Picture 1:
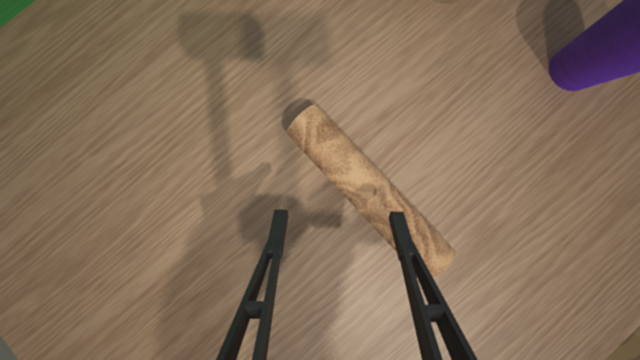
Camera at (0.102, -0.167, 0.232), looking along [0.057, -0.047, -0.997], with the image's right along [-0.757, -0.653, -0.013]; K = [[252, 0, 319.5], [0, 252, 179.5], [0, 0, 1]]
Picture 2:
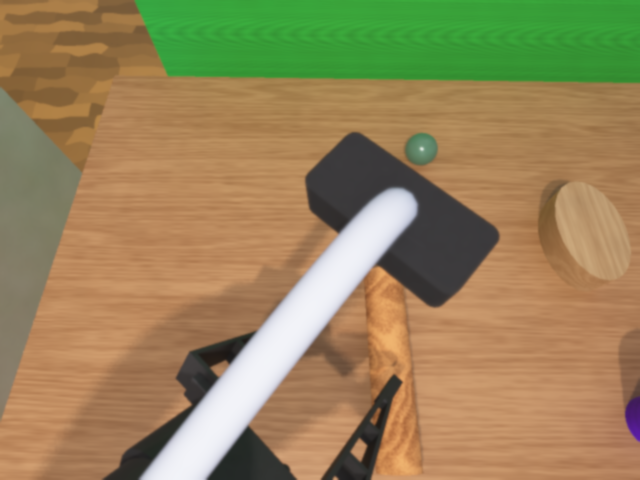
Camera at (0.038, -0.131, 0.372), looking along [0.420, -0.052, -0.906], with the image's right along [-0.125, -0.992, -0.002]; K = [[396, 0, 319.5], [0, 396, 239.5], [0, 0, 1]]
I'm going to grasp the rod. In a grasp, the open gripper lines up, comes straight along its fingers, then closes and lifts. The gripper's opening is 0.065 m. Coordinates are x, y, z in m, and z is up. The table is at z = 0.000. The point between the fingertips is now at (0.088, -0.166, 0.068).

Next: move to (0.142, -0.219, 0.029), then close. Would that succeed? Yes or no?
No

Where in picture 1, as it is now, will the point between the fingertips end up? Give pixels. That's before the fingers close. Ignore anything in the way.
(327, 118)

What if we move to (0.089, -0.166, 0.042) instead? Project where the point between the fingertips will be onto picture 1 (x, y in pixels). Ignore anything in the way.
(335, 210)

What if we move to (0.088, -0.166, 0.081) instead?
(339, 215)
